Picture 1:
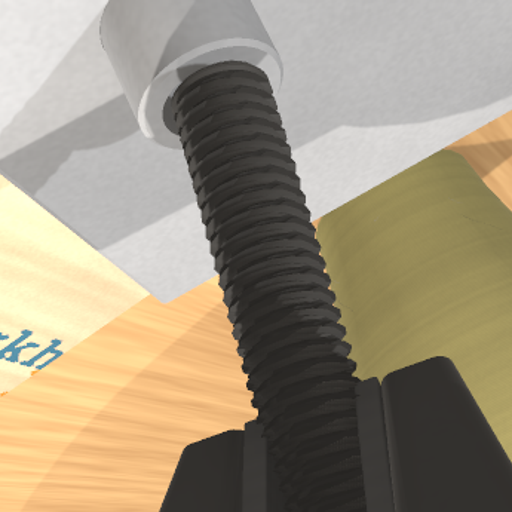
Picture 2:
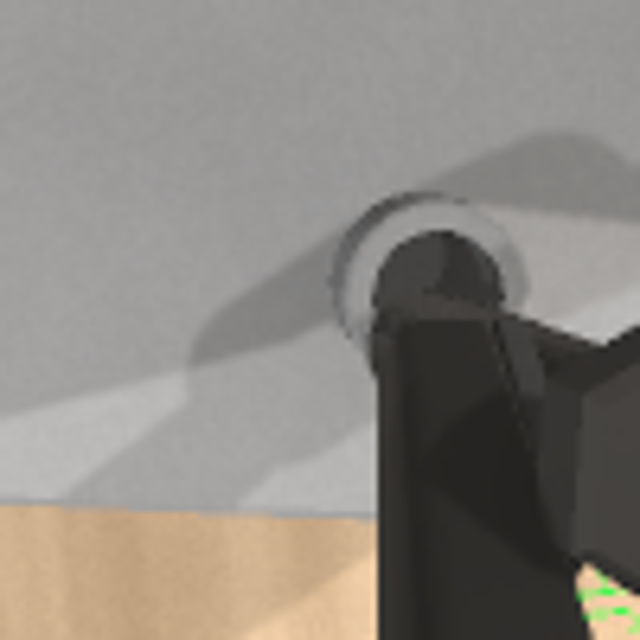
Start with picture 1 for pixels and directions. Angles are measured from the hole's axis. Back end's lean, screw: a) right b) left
b

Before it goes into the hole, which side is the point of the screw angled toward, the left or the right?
It's angled toward the right.

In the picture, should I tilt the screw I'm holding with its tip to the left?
Yes

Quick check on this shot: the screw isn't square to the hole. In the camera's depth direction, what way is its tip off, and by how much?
Toward the camera, 1.7°

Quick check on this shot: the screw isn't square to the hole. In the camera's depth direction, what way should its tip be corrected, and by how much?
Away from the camera, 1.7°

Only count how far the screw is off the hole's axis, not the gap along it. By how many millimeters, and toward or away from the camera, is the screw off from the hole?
3 mm toward the camera.
